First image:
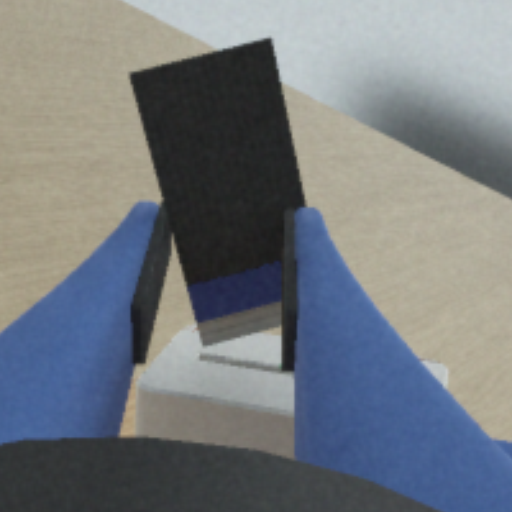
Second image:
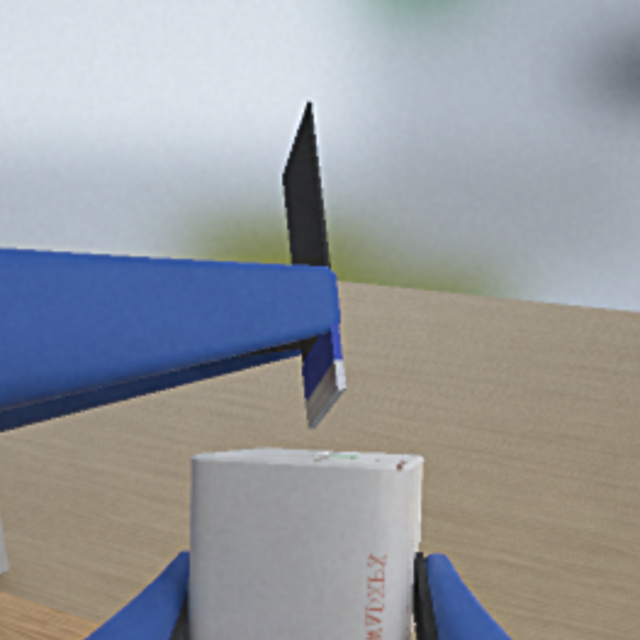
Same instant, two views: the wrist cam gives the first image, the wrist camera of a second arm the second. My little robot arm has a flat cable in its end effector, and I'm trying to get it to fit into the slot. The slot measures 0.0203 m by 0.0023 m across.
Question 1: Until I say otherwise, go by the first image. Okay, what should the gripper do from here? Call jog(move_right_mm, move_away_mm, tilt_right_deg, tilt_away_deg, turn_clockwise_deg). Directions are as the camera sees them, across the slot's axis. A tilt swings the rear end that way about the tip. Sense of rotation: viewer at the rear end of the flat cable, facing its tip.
jog(0.0, 0.5, 16, 8, 22)

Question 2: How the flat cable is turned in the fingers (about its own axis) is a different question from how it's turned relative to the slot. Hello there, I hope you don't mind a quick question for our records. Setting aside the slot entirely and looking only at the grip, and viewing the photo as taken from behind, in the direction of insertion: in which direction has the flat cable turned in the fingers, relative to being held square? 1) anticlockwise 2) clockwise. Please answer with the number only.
1

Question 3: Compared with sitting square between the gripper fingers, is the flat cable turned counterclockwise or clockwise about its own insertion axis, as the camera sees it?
Counterclockwise
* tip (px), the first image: (265, 328)
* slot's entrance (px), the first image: (262, 366)
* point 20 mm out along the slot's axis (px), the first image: (272, 238)
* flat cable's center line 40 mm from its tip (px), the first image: (202, 63)
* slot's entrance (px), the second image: (327, 454)
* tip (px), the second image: (325, 410)
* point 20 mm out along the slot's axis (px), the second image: (333, 312)
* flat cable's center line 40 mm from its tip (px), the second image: (296, 148)
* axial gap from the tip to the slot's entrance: 6 mm
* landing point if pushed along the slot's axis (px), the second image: (324, 454)
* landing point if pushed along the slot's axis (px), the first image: (262, 367)

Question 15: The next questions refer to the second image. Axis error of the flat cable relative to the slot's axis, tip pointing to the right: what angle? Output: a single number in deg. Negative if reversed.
9

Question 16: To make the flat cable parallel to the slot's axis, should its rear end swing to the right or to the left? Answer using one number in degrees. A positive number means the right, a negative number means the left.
9

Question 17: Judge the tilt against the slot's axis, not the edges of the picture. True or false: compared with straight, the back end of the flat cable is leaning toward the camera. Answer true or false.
false

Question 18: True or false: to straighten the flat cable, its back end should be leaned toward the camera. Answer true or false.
true
